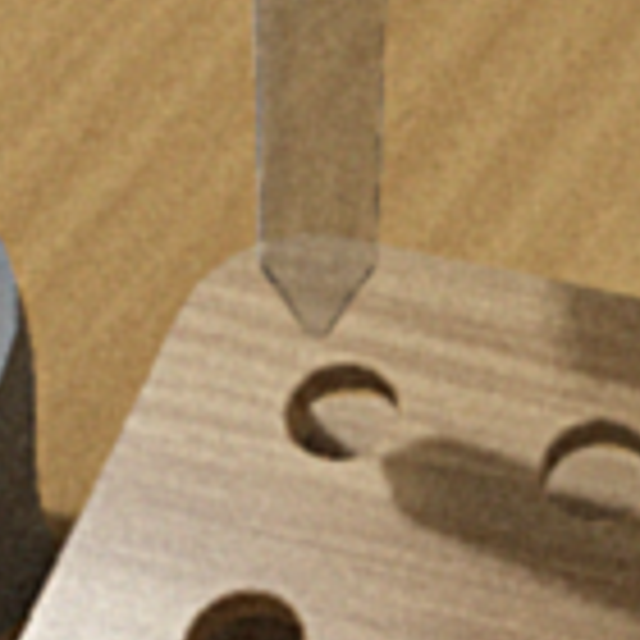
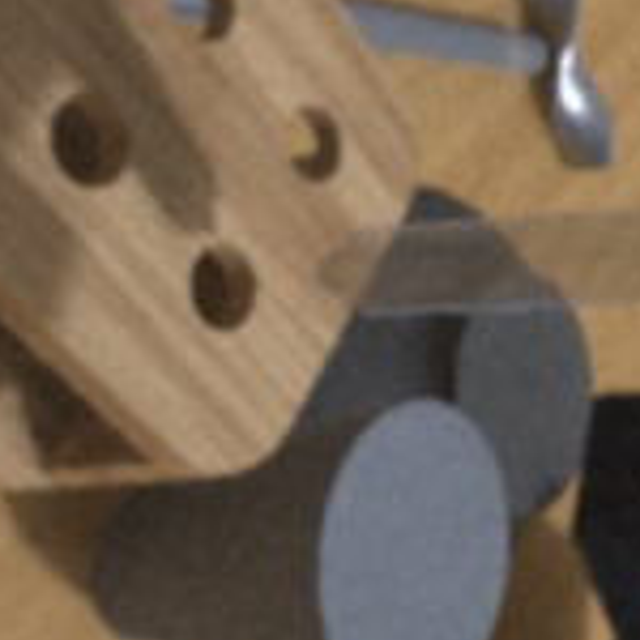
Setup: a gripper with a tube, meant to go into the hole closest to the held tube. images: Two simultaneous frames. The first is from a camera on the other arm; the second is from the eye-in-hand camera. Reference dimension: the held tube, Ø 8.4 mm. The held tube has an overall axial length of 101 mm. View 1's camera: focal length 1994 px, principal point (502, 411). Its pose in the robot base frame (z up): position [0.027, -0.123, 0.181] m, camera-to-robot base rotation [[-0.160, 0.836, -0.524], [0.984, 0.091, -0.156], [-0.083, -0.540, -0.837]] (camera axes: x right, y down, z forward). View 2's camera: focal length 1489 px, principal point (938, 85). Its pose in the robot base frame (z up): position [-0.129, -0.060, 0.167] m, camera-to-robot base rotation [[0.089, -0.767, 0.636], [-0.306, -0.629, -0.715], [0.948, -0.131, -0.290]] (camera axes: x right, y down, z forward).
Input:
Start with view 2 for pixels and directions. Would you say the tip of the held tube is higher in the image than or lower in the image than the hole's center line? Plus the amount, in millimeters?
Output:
0 mm
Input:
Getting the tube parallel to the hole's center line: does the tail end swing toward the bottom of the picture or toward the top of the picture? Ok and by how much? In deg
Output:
2 deg up
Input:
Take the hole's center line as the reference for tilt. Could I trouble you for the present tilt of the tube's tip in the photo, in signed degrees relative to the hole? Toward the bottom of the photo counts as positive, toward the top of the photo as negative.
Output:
-2°
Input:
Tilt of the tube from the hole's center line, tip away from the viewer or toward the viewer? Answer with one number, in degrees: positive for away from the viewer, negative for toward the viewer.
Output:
12
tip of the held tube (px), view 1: (317, 327)
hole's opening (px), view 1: (341, 410)
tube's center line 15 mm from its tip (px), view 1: (318, 179)
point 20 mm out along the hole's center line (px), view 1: (299, 258)
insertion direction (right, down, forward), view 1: [0.08, 0.54, 0.84]
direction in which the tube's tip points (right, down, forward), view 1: [-0.08, 0.64, 0.76]
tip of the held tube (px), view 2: (321, 273)
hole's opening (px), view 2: (225, 286)
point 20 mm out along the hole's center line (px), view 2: (387, 268)
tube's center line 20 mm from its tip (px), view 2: (463, 265)
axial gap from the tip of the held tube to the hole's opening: 12 mm
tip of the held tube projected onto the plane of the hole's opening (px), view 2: (226, 284)
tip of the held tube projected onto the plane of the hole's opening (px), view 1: (341, 413)
